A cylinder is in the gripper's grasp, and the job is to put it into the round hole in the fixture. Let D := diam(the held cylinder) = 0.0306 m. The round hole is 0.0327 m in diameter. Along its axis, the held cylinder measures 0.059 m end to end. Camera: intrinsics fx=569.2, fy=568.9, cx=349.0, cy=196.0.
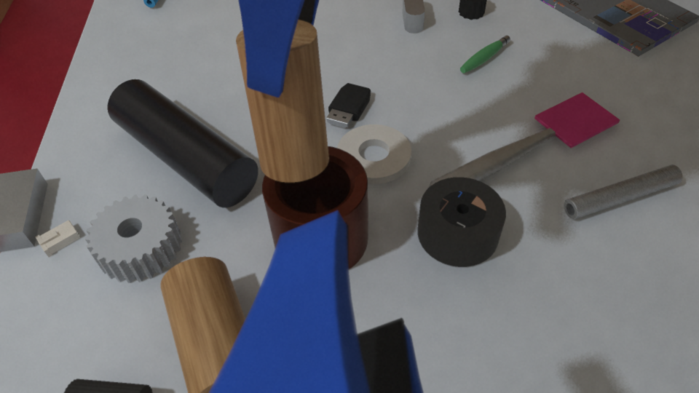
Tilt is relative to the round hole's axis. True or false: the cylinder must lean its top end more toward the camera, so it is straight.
True
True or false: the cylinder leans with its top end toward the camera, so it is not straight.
False
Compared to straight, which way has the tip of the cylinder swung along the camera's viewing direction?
Toward the camera
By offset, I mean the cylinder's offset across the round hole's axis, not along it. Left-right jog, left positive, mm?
-7.7 mm
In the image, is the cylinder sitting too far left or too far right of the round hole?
Left
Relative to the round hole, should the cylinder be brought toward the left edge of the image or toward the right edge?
It should be brought toward the right edge.
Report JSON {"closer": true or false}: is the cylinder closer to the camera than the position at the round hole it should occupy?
{"closer": false}
